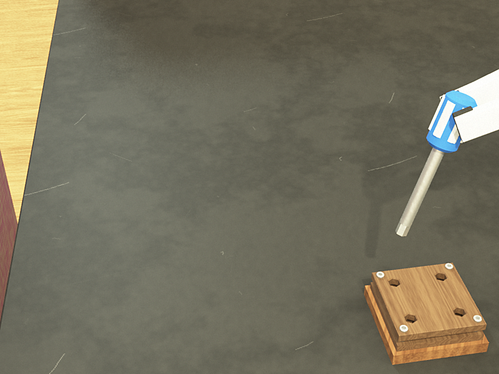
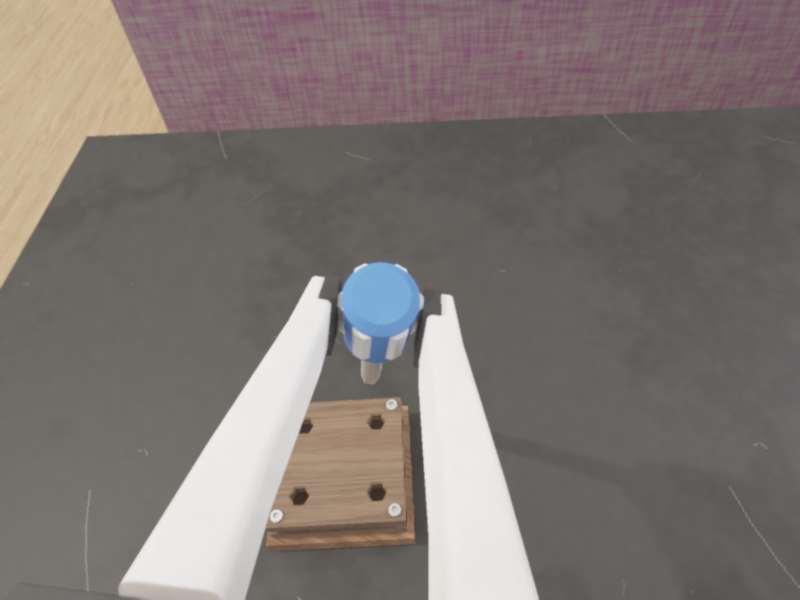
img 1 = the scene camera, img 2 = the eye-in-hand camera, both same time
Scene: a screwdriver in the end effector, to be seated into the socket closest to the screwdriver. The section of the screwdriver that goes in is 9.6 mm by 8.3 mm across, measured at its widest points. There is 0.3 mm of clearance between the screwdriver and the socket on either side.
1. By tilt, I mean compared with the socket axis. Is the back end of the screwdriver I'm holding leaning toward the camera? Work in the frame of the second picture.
Yes.

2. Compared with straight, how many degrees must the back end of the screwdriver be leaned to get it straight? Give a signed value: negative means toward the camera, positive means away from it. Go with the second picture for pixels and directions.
+20°

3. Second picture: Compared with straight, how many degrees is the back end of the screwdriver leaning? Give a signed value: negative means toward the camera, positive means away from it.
-20°

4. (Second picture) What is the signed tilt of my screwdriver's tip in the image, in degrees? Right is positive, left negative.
-4°

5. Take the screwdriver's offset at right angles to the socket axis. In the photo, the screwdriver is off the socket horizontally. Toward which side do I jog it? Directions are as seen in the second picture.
The left side

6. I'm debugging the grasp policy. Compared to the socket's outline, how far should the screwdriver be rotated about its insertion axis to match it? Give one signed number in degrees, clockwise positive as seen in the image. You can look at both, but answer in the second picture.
-9°
